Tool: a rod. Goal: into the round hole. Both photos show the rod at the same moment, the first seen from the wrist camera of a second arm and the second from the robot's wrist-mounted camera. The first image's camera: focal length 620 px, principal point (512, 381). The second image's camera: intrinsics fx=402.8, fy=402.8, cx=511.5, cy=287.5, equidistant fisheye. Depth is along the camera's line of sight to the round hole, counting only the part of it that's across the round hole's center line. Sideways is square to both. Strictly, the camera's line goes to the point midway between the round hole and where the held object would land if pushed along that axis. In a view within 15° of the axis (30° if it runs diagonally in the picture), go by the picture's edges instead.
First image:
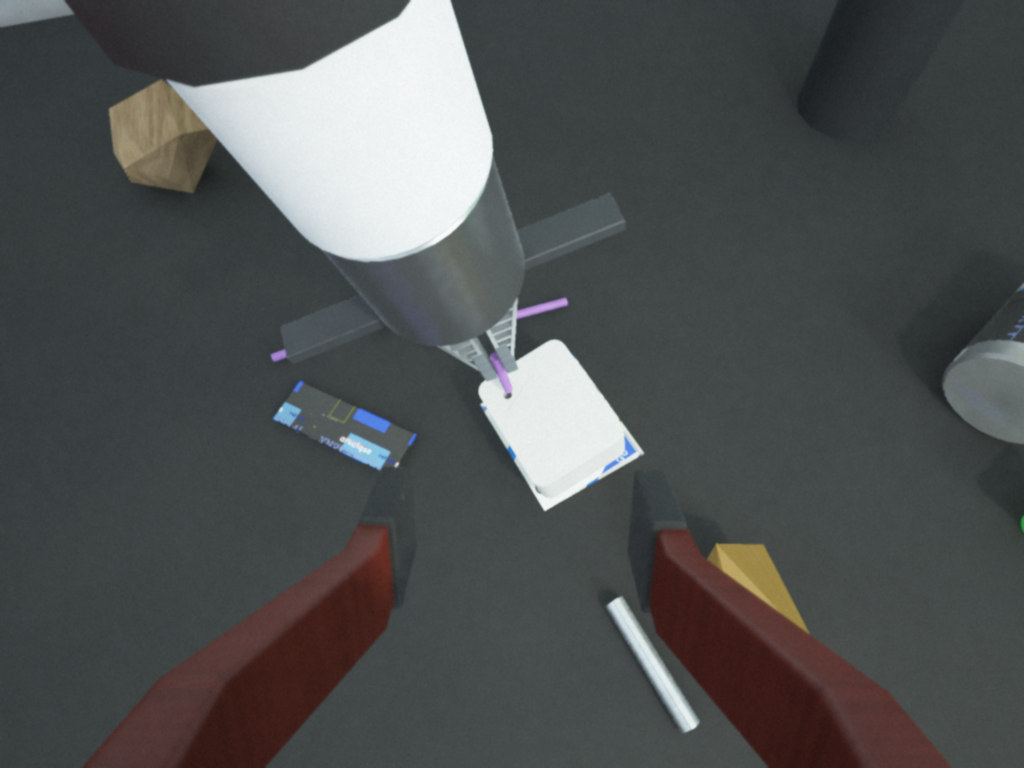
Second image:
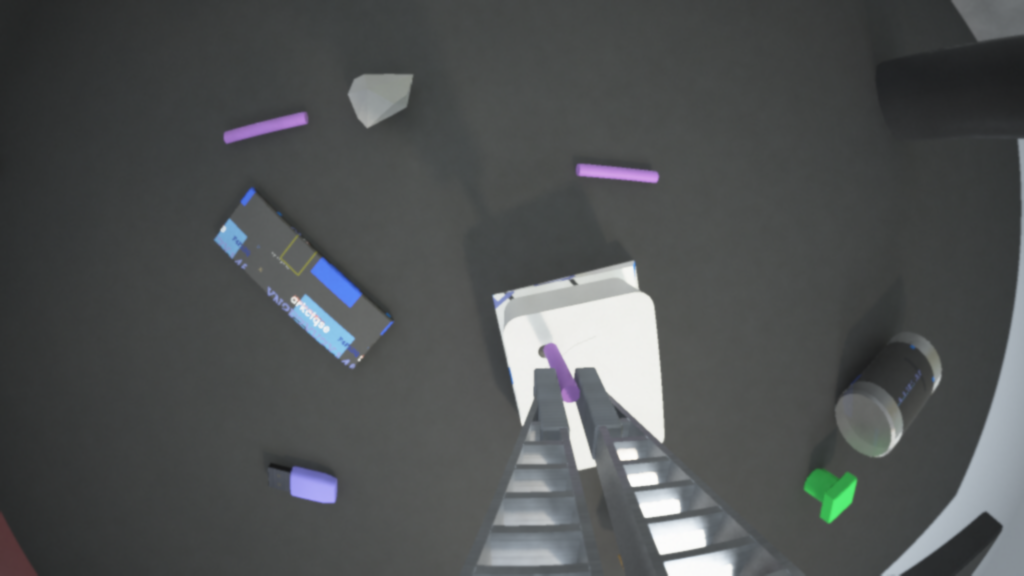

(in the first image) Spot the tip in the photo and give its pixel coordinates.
(508, 388)
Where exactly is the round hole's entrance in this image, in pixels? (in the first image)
(507, 394)
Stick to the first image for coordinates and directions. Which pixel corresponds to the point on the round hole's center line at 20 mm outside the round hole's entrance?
(500, 380)
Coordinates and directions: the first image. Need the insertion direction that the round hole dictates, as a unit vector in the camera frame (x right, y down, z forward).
[0.18, 0.38, 0.91]
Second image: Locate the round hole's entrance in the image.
(545, 351)
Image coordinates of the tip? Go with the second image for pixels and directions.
(550, 349)
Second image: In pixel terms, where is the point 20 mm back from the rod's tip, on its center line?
(560, 370)
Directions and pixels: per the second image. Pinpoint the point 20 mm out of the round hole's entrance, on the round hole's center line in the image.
(551, 375)
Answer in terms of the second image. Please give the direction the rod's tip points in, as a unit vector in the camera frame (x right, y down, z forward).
[-0.04, -0.16, 0.99]
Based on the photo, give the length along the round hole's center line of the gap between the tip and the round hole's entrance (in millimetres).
3 mm
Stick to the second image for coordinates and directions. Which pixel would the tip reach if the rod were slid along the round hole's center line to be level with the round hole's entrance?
(550, 346)
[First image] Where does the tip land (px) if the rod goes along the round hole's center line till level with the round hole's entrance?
(509, 390)
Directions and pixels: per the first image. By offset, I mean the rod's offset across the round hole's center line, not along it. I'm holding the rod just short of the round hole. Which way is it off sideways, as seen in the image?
Right.
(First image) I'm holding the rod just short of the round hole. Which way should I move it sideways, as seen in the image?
Left.
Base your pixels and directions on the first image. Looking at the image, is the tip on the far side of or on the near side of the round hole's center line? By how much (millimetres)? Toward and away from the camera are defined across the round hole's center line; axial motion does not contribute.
far side, 2 mm
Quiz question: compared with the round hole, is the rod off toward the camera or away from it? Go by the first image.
Away from it
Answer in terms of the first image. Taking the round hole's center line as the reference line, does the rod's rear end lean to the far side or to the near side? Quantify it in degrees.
far side, 2°
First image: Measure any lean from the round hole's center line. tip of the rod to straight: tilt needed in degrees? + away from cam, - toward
+2°
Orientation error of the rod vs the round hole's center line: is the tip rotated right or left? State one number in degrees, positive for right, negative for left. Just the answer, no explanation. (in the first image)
-2
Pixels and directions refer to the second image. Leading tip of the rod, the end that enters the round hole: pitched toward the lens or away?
Away
